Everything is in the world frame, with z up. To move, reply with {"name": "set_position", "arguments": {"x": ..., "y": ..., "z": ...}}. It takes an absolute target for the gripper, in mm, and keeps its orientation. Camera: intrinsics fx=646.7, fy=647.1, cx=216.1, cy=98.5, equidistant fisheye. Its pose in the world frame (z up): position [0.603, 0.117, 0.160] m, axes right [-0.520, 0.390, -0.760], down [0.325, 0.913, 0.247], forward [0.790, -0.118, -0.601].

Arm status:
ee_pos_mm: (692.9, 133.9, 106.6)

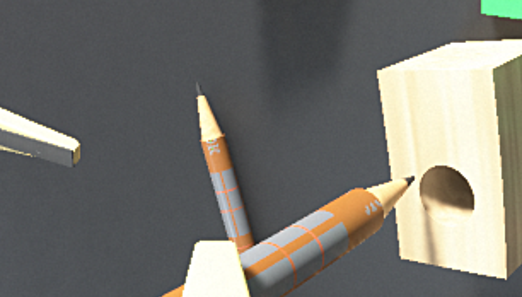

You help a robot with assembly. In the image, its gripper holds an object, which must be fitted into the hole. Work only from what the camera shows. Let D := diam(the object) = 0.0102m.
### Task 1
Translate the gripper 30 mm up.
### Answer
{"name": "set_position", "arguments": {"x": 692.9, "y": 133.9, "z": 136.6}}
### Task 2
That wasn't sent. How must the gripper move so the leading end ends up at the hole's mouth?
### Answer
{"name": "set_position", "arguments": {"x": 688.4, "y": 141.1, "z": 103.5}}
